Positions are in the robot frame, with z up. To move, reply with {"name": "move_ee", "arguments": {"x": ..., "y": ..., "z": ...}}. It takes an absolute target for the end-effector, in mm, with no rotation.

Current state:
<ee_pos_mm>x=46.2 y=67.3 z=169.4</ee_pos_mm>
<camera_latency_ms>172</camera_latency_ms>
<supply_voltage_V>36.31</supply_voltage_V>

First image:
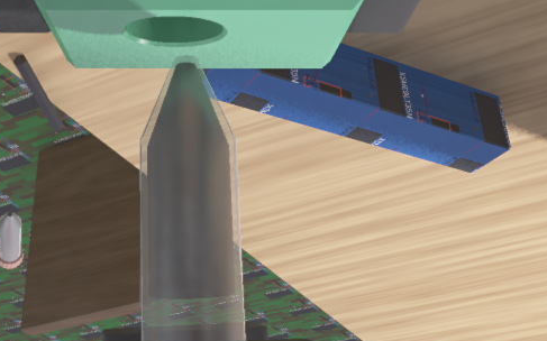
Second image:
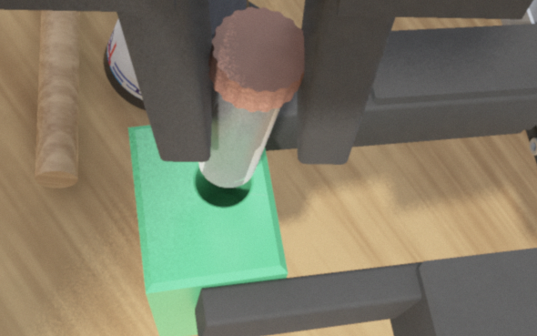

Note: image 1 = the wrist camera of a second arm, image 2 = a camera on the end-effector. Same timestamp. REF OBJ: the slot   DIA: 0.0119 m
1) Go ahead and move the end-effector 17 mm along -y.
{"name": "move_ee", "arguments": {"x": 46.2, "y": 50.3, "z": 169.4}}
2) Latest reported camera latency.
172 ms
